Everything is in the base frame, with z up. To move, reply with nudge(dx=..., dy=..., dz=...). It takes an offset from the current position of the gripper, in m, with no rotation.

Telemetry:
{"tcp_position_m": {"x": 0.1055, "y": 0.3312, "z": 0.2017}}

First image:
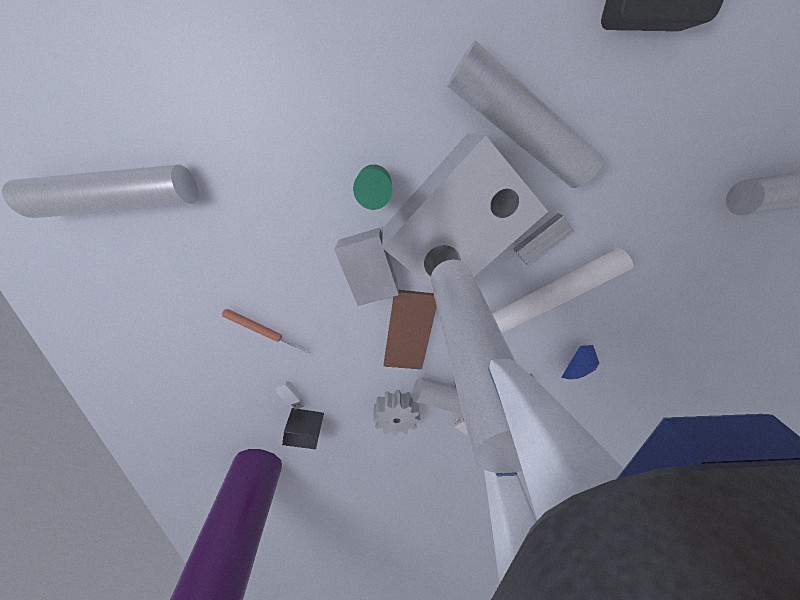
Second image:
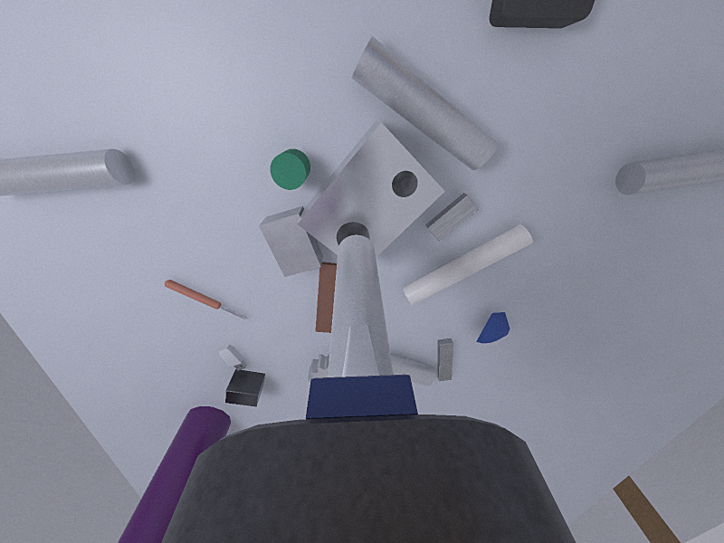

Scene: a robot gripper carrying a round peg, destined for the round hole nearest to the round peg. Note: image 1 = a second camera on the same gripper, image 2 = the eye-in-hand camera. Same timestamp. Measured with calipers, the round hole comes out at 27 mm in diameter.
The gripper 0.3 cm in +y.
nudge(dx=0.0000, dy=0.0030, dz=0.0000)
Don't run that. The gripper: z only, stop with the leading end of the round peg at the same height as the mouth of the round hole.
nudge(dx=0.0000, dy=0.0000, dz=-0.0228)
